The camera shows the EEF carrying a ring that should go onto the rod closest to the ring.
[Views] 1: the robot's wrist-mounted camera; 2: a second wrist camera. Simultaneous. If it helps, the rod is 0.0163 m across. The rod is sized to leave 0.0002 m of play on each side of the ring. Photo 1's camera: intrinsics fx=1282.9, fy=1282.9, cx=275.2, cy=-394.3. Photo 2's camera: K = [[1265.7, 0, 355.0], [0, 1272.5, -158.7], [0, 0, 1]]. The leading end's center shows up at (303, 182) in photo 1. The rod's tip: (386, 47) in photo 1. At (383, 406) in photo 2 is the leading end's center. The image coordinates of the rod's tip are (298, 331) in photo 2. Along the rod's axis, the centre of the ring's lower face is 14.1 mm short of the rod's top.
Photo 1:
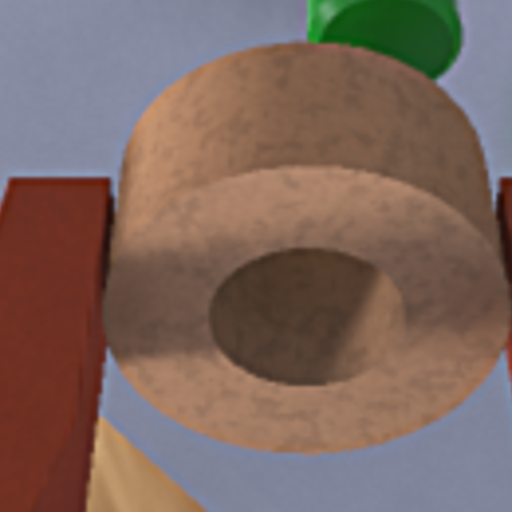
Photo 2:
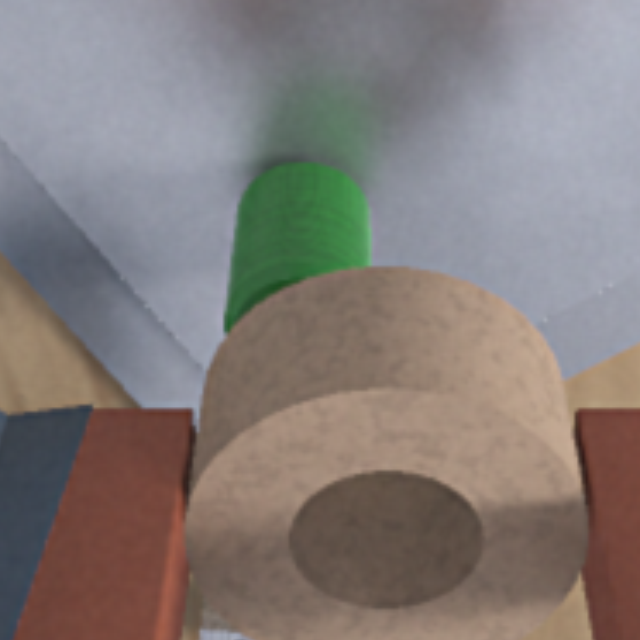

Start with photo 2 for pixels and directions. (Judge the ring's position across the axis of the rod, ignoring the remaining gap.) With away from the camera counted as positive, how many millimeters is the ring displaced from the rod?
-3.4 mm

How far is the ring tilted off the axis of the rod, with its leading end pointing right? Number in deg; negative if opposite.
+0.6

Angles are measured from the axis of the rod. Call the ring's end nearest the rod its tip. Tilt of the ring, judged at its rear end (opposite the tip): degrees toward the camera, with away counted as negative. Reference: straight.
-2.7°

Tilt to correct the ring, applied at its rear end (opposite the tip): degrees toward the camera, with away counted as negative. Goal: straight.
2.7°

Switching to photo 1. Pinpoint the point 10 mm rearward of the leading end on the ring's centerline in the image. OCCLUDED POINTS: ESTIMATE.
(305, 274)

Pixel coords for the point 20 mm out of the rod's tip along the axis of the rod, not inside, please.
(400, 212)

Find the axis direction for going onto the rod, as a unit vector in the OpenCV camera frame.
[0.01, -0.43, 0.90]

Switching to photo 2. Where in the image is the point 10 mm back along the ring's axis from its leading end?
(385, 497)

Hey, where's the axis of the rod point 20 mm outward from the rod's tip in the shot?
(291, 485)

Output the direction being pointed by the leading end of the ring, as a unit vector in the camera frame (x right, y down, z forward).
[0.00, -0.39, 0.92]

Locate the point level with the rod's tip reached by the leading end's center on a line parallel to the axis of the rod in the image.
(379, 305)

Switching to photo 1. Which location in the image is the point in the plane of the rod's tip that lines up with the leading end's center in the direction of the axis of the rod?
(302, 70)
